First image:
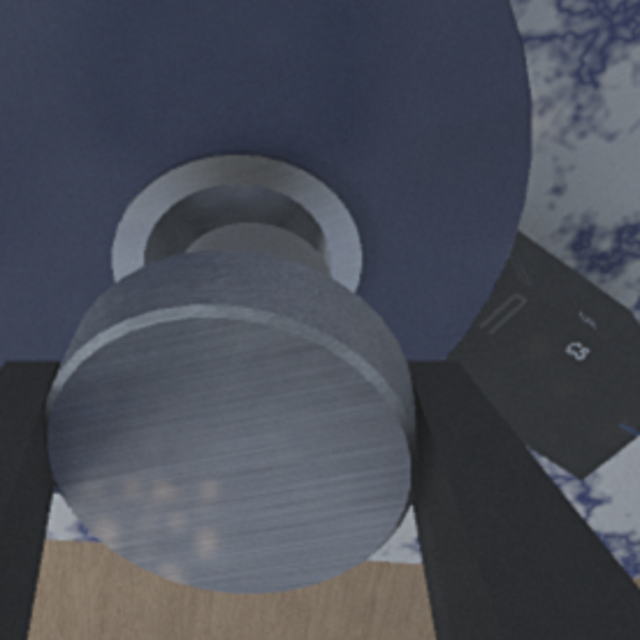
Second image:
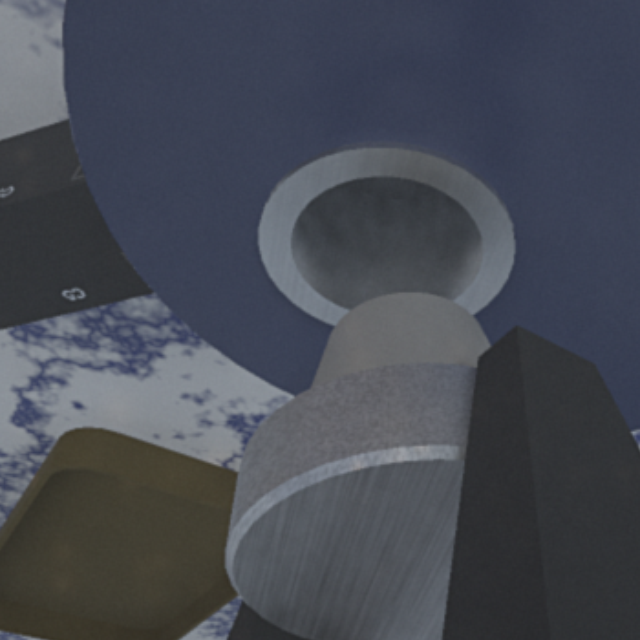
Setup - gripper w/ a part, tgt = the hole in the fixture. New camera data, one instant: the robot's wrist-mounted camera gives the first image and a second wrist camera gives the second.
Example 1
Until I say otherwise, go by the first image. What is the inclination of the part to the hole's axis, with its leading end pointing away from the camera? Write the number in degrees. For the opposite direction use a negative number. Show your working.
If it were straight, the part would be seen about 36° from end-on
It's seen about 35° from end-on
Its tail end leans 36 - 35 = 1° nearer to the camera, so its leading end points further from the camera
=> 1

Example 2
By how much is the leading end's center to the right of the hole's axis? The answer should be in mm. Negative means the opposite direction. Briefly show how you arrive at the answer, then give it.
Leading end at (254, 292), hole at (236, 265)
Gap along the axis ≈ 17.2 mm
Pushed straight in, it lands at (251, 234)
Its miss has a component of 15.6 px to the right
Scale that way ≈ 5.63 px/mm
Offset = 15.6 / 5.63 = 2.8 mm
=> 2.8

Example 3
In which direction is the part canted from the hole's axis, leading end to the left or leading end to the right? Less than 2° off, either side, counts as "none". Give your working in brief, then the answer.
Leading end at (254, 292)
30 mm back along its center line: (232, 426)
If it were straight, that would be at (259, 431)
The difference has a component of 27.0 px to the left
At about 7.74 px/mm, that's 27.0 / 7.74 = 3.5 mm
Its tail end leans asin(3.5 / 30) = 7° that way, so its leading end points to the right
=> Right

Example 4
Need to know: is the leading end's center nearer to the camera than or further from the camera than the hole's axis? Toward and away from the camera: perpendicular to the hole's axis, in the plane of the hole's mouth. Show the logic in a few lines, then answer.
The first image: leading end at (254, 292), hole at (236, 265)
The second image: leading end at (406, 351), hole at (387, 253)
Let g be the gap along the axis, d the offset away from the first image's camera, and s the offset to the right in the first image
s ≈ 2.8 mm
In the first image it looks 4.3 mm out along the axis: 0.57 g + 0.82 d - 0.01 s = 4.3
In the second image it looks 15.8 mm out along the axis: 0.69 g - 0.34 d + 0.64 s = 15.8
Solving: g = 17.1 mm, d = -6.6 mm
=> Nearer

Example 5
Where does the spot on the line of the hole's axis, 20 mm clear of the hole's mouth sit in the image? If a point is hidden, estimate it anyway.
(237, 337)

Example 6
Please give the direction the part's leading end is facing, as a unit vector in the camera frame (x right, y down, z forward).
[0.12, -0.43, 0.89]

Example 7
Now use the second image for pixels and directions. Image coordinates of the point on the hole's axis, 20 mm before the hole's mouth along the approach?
(380, 341)

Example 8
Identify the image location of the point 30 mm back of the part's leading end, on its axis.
(417, 518)

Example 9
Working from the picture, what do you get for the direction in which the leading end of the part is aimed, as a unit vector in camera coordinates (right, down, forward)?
[-0.08, -0.62, 0.78]

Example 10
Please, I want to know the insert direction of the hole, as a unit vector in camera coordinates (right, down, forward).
[0.00, -0.69, 0.73]

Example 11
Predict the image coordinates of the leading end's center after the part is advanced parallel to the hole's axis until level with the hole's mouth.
(410, 277)

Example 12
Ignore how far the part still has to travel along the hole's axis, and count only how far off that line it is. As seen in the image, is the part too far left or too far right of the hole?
Too far right

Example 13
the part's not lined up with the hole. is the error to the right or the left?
to the right
